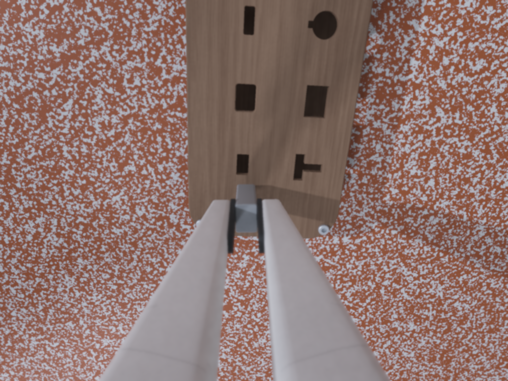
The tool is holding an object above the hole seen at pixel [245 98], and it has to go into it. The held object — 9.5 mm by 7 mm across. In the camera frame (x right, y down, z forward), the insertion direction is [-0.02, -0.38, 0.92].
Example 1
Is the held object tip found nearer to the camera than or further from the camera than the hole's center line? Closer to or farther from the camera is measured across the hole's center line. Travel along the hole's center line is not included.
Further
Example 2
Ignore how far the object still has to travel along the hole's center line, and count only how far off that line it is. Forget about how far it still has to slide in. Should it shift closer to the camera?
Yes
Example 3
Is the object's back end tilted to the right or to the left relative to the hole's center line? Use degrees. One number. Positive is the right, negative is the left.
0
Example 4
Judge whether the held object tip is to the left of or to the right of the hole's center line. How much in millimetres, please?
Right, 1 mm
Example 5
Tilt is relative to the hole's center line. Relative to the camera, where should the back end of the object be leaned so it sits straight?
Away from the camera
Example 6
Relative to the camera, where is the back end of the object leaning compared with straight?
Toward the camera
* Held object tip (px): [246, 195]
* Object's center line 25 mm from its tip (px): [246, 215]
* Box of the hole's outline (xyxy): [235, 83, 256, 112]
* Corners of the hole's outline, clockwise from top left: [236, 83], [256, 84], [255, 112], [235, 111]
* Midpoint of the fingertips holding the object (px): [246, 206]
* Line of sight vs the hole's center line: 8°
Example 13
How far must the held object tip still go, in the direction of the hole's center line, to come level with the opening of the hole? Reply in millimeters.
Unclear when looking along the axis: probably 0 to 13 mm. A side view would help.
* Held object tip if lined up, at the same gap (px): [245, 100]
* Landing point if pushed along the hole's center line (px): [246, 191]
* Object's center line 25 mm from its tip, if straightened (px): [245, 225]
